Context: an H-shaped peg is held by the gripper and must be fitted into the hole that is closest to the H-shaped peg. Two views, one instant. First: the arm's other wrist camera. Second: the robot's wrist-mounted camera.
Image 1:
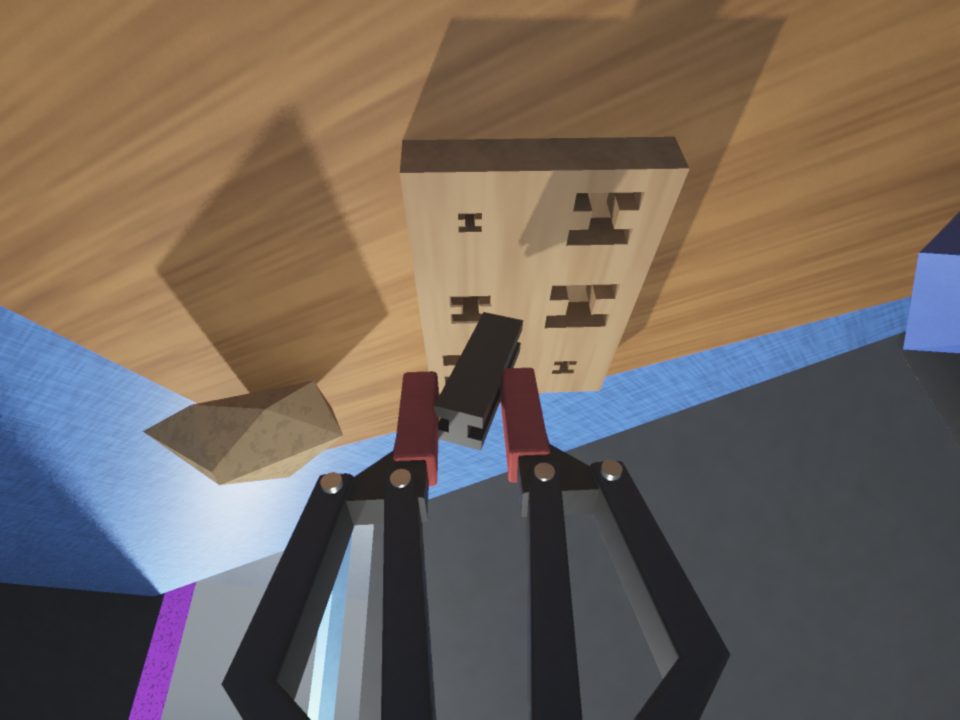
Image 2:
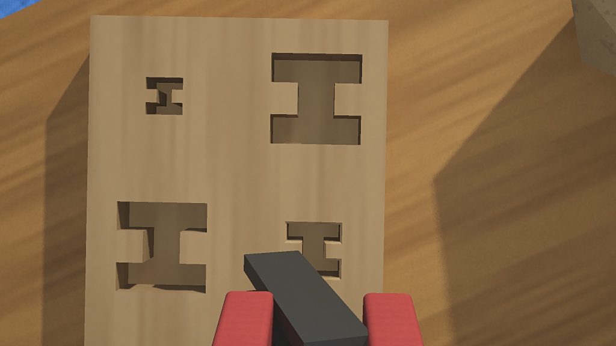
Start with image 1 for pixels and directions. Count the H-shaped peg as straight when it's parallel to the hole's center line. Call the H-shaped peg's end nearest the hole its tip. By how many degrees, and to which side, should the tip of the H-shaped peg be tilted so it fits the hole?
19° to the left
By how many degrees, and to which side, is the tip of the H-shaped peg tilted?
19° to the right
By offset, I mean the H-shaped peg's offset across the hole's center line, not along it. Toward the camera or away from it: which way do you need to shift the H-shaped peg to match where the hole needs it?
Away
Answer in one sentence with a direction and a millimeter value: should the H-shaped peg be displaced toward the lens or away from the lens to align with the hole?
It should be displaced 5 mm away from the lens.
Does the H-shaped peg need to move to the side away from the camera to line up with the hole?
Yes
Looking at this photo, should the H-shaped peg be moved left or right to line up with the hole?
It should be moved left.
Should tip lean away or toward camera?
toward
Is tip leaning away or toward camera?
away
